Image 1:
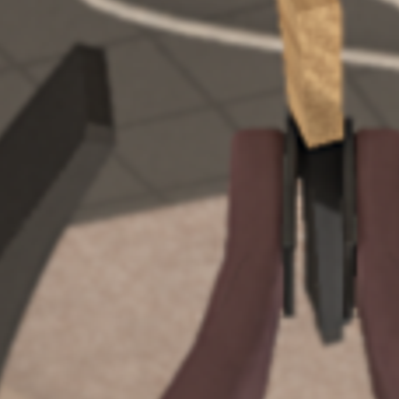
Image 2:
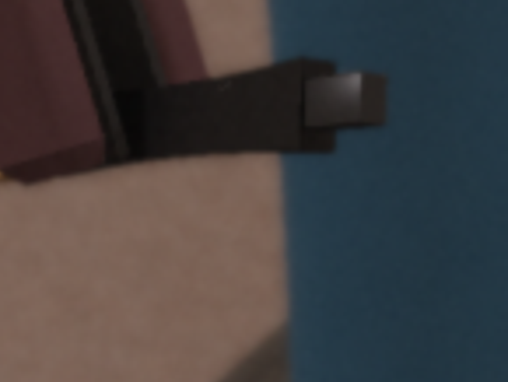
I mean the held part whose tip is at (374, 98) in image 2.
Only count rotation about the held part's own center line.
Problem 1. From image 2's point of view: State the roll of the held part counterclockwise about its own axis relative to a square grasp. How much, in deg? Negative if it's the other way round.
-18
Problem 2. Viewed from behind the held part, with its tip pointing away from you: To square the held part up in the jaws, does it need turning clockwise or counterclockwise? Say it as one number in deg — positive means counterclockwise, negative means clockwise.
-18
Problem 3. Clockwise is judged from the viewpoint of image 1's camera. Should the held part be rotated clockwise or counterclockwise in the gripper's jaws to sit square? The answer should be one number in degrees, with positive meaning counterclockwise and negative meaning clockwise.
-18
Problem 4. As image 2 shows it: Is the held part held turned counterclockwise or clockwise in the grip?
clockwise
